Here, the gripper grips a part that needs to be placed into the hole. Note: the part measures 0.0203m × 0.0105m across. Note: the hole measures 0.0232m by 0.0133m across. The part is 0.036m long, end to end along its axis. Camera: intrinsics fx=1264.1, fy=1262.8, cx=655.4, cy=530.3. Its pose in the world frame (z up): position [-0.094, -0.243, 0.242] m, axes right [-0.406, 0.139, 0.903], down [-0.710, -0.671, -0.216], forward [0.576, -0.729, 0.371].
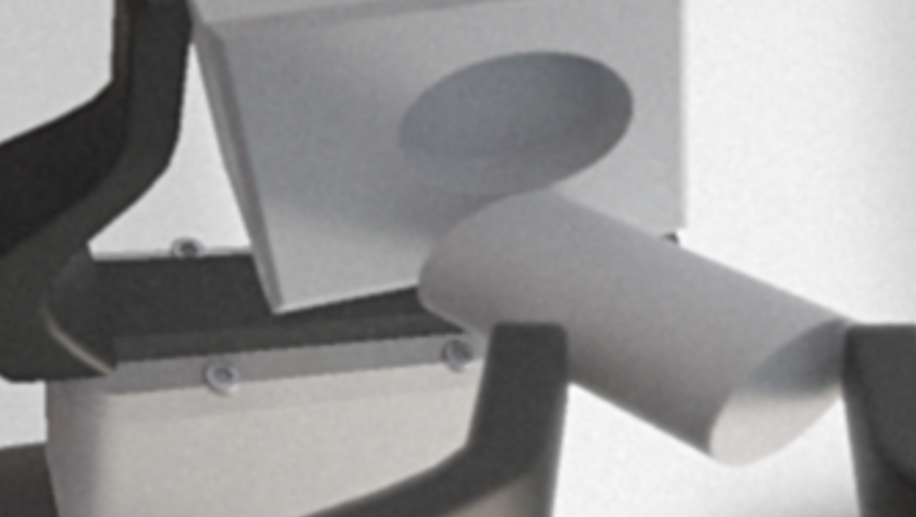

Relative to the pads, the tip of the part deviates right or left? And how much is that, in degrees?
left, 48°

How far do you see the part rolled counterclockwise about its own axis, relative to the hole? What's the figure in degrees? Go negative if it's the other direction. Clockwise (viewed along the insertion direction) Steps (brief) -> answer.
Across its tip, its midline runs from (495, 202) to (506, 300)
Matched to the hole, that would run from (495, 202) to (506, 300)
So it's rolled about 0°
Final answer: 0

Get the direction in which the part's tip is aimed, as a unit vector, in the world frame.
[0.91, -0.20, -0.36]

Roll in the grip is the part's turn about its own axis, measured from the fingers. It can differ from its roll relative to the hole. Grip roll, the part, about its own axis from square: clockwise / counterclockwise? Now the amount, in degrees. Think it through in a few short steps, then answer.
Across its tip, its midline runs from (495, 202) to (506, 300)
Square in the fingers, that would run from (496, 202) to (505, 300)
So it's rolled about 0°
Final answer: 0°

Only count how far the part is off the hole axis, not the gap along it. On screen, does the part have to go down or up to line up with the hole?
Up

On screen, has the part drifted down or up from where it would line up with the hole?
Down

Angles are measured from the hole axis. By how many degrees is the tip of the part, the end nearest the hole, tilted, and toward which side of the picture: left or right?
24° to the left

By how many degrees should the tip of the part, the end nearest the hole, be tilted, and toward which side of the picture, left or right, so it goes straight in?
24° to the right

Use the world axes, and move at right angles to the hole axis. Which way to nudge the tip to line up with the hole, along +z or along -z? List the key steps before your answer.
Move right ≈ 3.9 mm, along [-0.04, 0.08, 1.00]
Move down in the image ≈ -10.4 mm, along [-0.18, -0.98, 0.07]
z: 3.9 × 1.0 + -10.4 × 0.07 = 3.2 mm
Final answer: +z

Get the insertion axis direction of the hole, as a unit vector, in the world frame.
[0.98, -0.18, 0.05]

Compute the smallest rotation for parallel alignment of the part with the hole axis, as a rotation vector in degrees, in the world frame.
[-4, -24, 2]

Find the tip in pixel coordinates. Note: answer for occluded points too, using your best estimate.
(501, 252)

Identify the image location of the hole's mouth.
(519, 124)

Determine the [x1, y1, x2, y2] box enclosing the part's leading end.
[417, 191, 576, 315]

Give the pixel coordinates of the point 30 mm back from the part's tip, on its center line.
(739, 365)

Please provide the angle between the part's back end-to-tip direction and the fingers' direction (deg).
48°

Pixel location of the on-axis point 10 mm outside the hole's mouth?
(553, 165)

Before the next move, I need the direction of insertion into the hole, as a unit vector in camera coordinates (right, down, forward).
[-0.38, -0.59, 0.71]

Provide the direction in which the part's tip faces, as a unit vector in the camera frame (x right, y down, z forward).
[-0.73, -0.43, 0.54]

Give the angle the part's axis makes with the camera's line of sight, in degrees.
46°

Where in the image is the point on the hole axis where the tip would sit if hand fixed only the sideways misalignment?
(533, 141)

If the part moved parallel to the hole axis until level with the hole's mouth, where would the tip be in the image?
(488, 233)

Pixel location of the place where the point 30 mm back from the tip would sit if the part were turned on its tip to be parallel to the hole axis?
(610, 417)

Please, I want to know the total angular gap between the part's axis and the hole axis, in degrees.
24°
